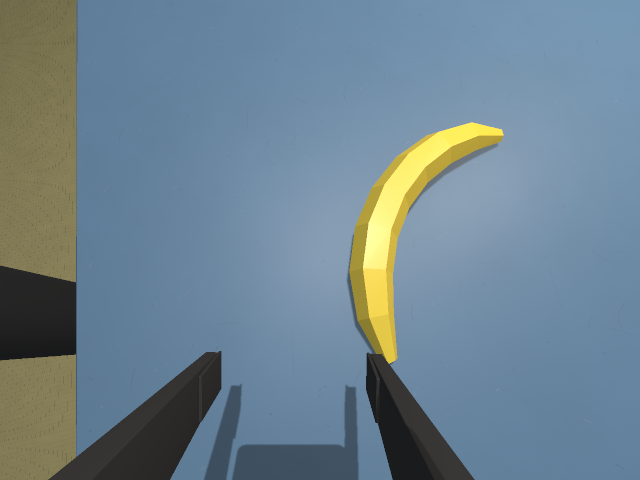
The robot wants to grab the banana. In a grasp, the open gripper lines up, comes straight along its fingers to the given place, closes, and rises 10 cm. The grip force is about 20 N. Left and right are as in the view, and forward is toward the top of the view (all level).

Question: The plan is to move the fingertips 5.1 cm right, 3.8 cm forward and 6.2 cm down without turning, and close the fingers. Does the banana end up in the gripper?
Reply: Yes.

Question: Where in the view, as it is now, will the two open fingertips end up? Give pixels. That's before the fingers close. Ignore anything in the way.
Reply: (332, 298) and (427, 299)

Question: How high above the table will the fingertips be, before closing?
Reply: 0.7 cm

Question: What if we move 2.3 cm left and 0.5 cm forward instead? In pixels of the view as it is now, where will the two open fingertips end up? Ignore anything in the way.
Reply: (170, 357) and (313, 358)

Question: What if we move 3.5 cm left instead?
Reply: (141, 369) and (286, 371)

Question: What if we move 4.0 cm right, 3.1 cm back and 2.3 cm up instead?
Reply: (313, 475) and (500, 477)

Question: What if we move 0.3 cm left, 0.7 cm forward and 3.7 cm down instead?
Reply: (236, 349) and (349, 350)

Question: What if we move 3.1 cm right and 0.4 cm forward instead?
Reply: (292, 361) and (435, 362)

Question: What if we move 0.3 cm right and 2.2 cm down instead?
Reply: (240, 365) and (365, 366)

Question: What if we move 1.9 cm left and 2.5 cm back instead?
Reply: (170, 436) and (323, 437)
